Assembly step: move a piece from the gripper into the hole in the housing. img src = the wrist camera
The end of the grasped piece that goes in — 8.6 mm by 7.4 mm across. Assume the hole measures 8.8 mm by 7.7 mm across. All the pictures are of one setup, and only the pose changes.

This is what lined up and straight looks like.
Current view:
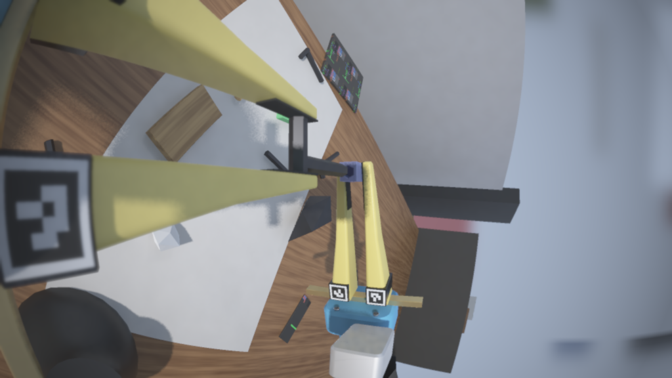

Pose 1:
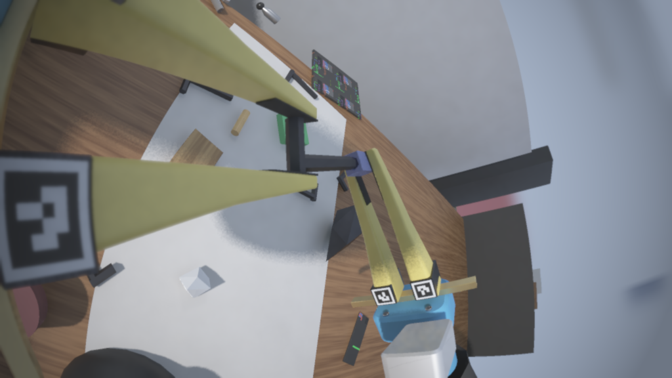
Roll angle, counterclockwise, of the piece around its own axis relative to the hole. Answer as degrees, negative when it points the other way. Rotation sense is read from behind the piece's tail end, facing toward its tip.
-17
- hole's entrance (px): (351, 163)
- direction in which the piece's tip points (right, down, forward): [0.47, -0.09, 0.88]
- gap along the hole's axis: 1.5 mm
